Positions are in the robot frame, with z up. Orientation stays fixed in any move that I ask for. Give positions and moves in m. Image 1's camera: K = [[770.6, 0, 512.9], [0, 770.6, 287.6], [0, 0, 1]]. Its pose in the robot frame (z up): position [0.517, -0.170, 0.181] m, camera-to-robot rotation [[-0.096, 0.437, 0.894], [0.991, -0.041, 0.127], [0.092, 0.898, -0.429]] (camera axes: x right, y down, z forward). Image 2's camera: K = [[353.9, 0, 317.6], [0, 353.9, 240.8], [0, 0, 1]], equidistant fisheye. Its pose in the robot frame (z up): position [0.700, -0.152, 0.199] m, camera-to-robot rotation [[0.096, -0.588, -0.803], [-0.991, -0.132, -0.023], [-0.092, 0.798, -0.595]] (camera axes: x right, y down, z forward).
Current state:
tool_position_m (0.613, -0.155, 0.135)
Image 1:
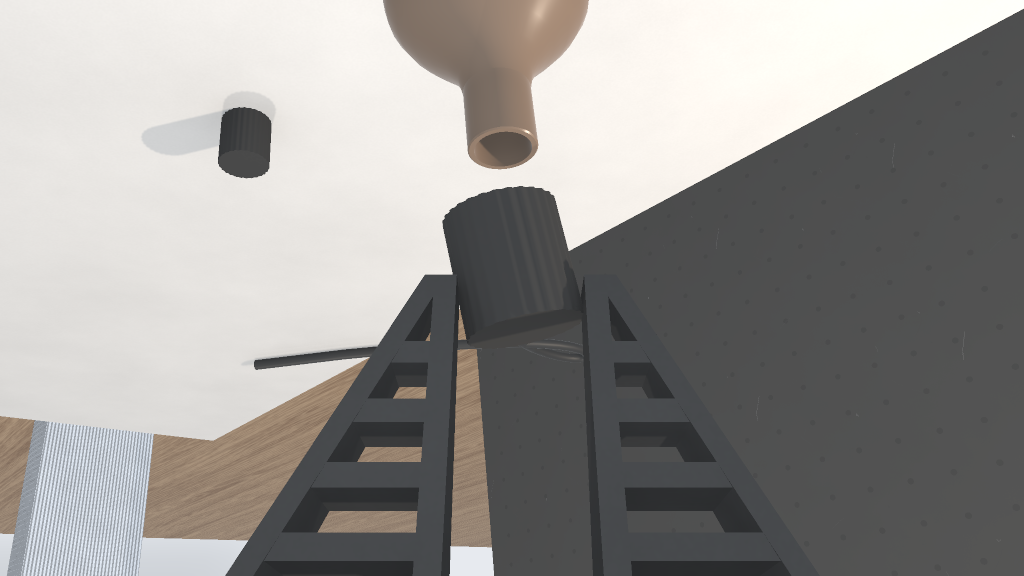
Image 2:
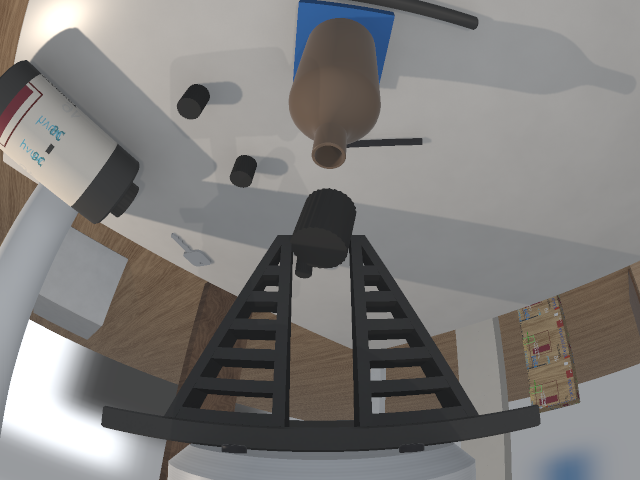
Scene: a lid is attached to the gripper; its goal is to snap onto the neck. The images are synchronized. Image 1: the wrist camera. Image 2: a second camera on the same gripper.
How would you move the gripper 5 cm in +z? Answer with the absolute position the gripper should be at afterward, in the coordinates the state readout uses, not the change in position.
(0.613, -0.155, 0.185)
